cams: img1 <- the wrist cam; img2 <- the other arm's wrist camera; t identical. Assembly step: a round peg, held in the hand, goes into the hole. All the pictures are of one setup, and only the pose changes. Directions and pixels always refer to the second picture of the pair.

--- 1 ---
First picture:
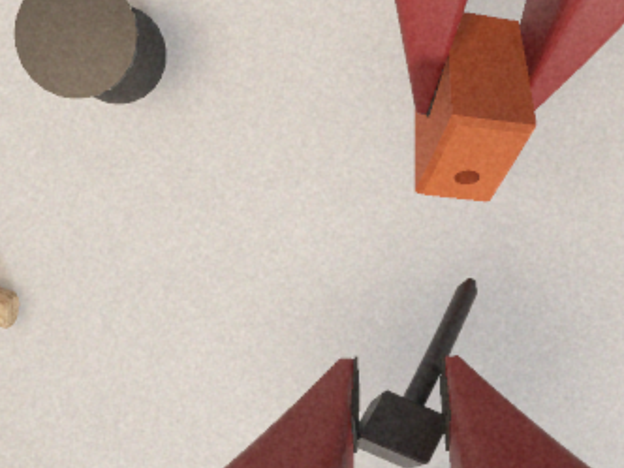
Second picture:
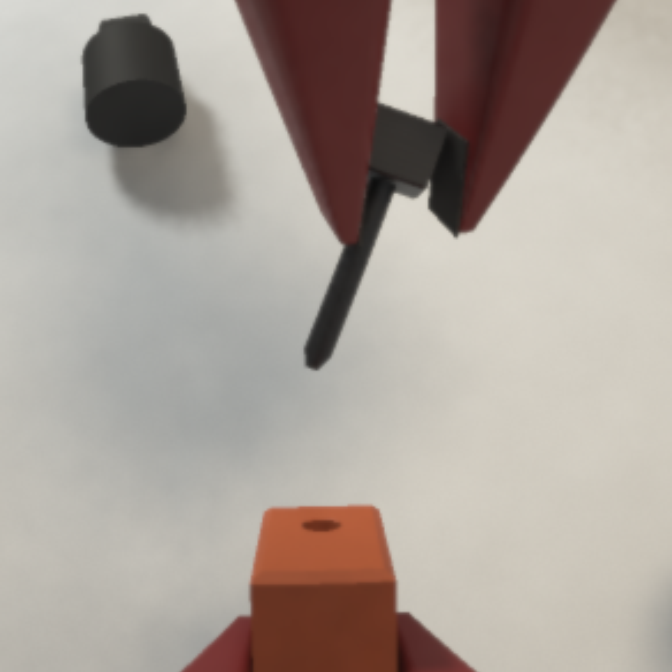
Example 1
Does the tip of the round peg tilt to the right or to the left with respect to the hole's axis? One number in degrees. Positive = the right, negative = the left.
-22

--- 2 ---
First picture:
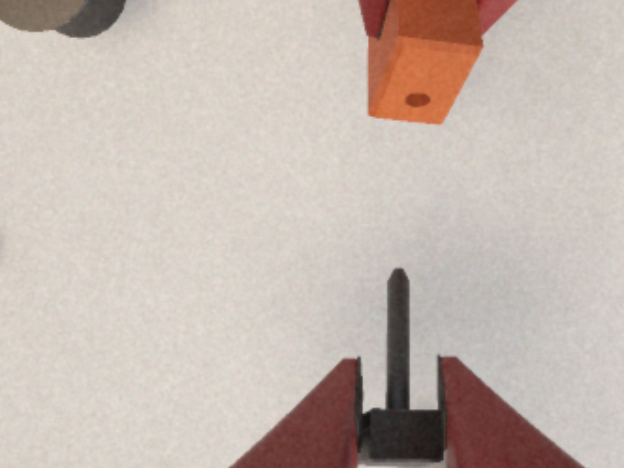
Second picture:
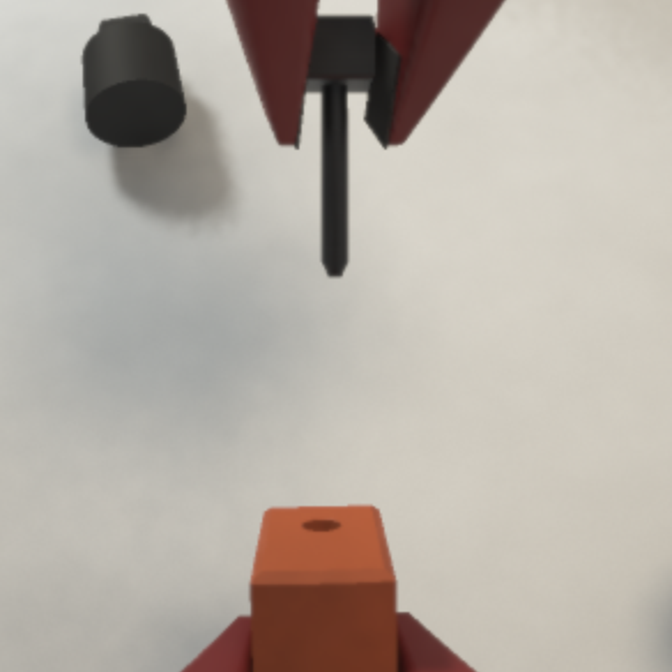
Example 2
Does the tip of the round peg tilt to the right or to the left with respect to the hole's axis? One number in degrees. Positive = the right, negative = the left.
-1

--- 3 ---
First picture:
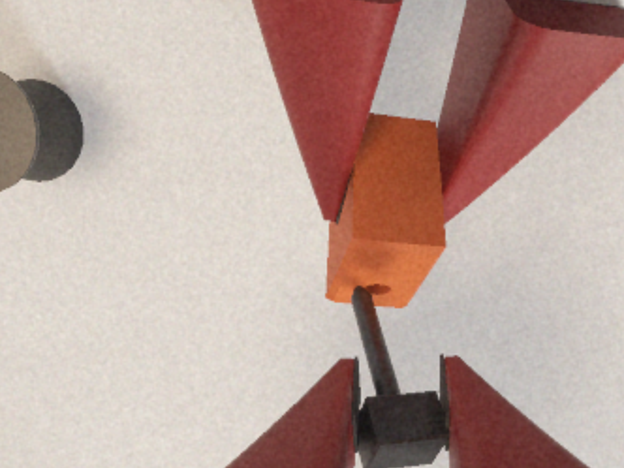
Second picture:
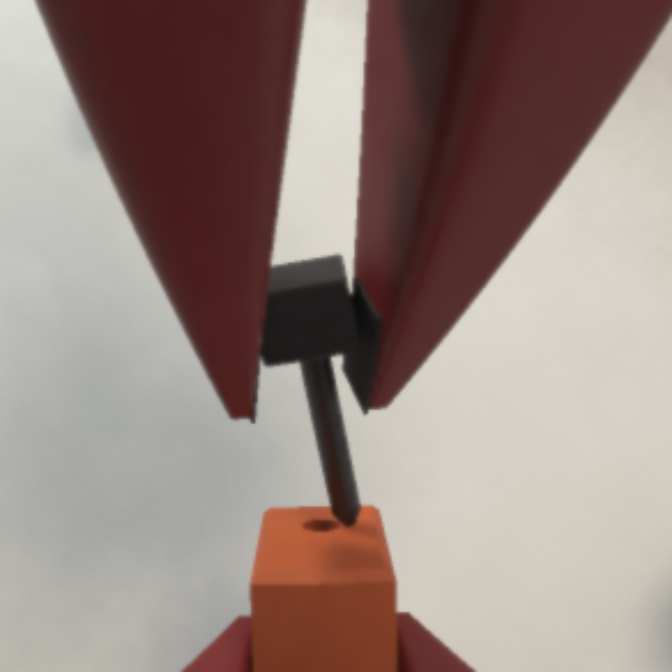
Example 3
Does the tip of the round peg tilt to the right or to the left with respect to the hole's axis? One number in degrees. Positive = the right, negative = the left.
9

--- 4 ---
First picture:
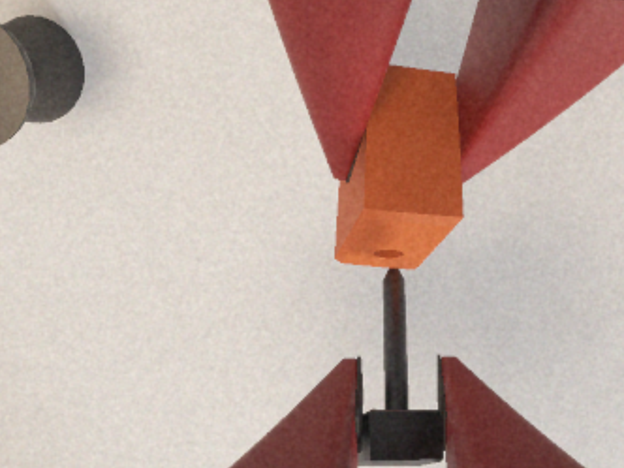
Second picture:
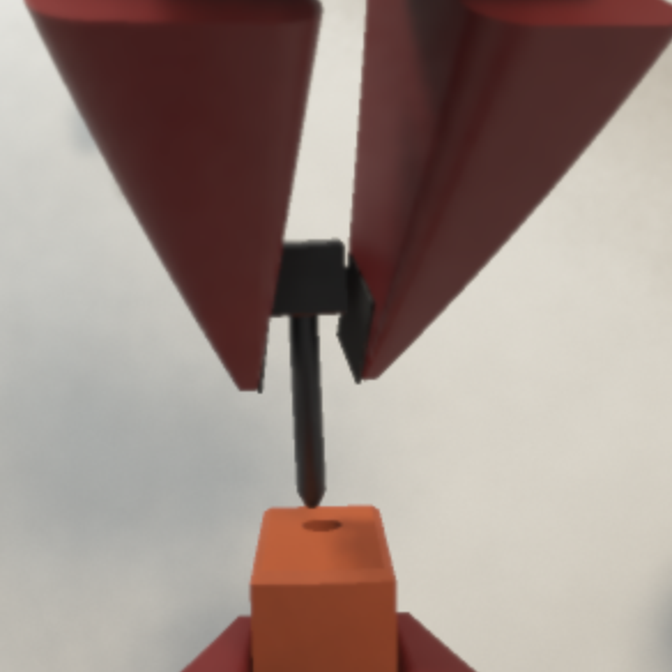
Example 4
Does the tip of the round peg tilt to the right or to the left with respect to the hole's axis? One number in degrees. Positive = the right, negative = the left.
1
